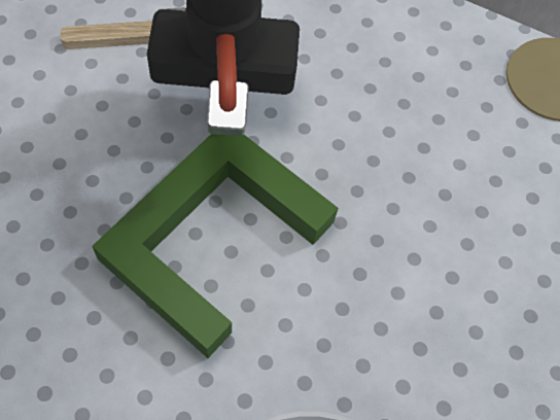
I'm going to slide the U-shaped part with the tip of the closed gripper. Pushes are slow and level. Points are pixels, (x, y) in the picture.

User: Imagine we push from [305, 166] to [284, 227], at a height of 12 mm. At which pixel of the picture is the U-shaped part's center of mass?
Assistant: [204, 223]

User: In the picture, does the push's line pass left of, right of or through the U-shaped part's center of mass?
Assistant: Right of it

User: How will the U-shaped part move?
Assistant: It slides, and turns clockwise by about 20° (seen from above).
